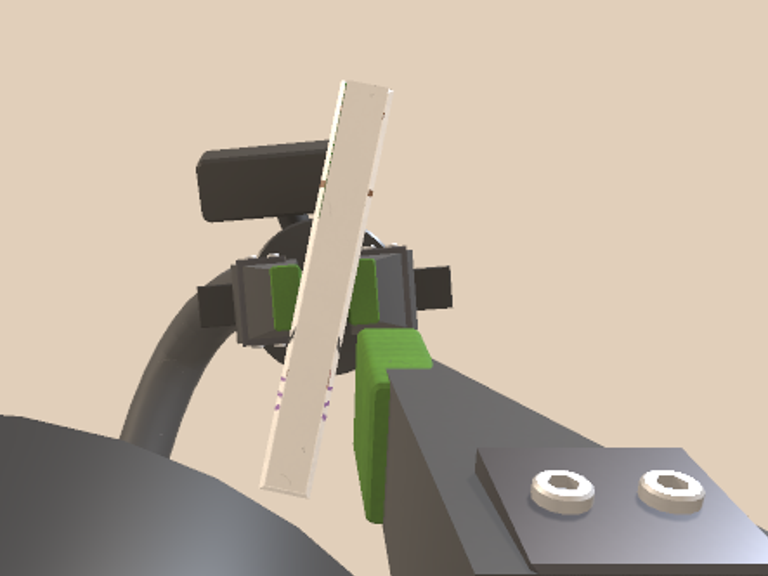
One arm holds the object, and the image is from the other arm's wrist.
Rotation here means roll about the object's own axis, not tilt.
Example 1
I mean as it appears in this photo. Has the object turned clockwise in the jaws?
yes
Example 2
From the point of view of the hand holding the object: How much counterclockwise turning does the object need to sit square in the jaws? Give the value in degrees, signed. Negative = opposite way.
-16
